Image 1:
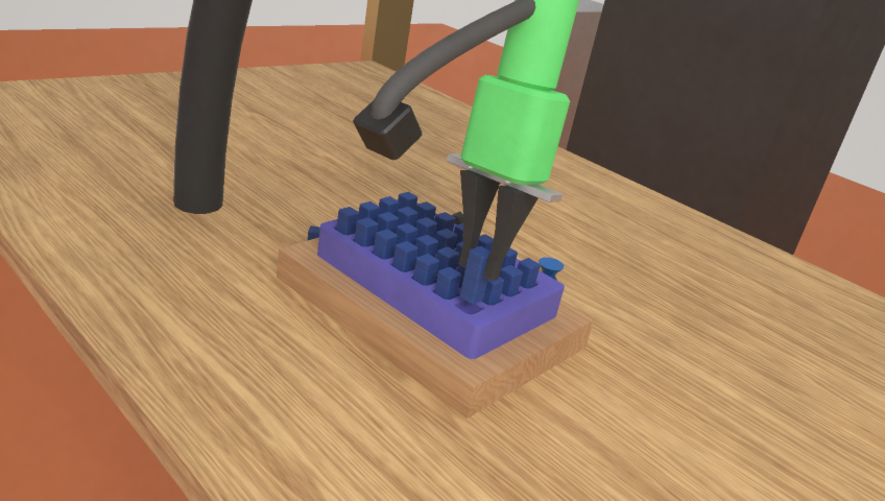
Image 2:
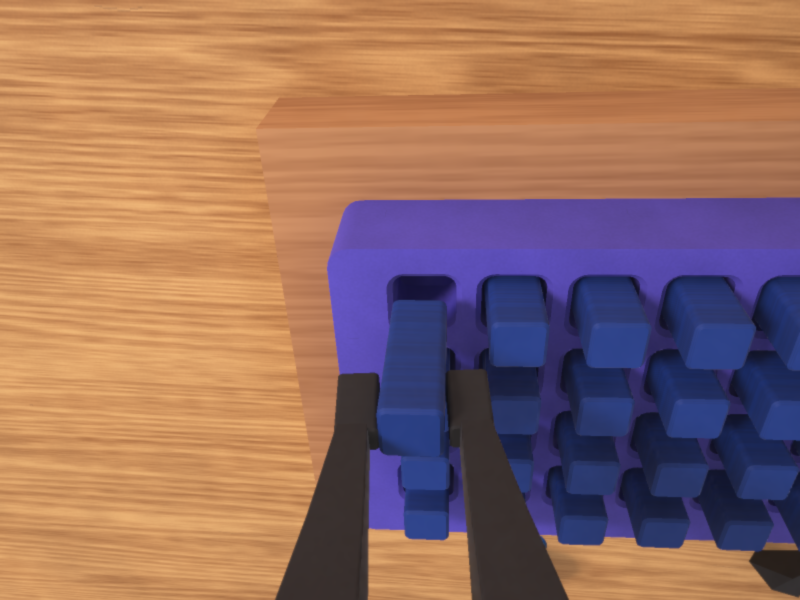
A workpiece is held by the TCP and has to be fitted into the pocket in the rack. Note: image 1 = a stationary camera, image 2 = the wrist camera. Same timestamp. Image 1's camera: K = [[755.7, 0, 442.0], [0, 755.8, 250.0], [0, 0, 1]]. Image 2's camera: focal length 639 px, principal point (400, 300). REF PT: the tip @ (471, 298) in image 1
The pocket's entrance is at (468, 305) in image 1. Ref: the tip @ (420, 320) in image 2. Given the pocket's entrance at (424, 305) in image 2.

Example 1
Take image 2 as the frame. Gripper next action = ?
It's lined up and straight, so slide it straight in.

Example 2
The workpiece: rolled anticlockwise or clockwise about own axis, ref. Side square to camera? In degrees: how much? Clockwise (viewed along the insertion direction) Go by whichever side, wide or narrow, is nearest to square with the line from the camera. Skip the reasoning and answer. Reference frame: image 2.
Anticlockwise, 5°
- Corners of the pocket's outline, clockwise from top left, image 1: (453, 303), (467, 297), (484, 307), (469, 314)
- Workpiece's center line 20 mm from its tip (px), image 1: (476, 276)
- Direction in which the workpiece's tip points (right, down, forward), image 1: [-0.17, 0.87, 0.46]
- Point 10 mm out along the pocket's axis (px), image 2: (423, 327)
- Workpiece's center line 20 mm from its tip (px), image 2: (416, 369)
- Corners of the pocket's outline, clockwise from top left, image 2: (391, 278), (456, 278), (456, 331), (394, 330)
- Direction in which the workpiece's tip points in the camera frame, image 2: [0.07, -0.56, 0.82]
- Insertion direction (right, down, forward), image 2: [0.07, -0.56, 0.83]
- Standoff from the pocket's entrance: 7.0 mm
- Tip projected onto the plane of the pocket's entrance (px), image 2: (421, 305)
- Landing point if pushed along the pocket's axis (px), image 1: (469, 306)
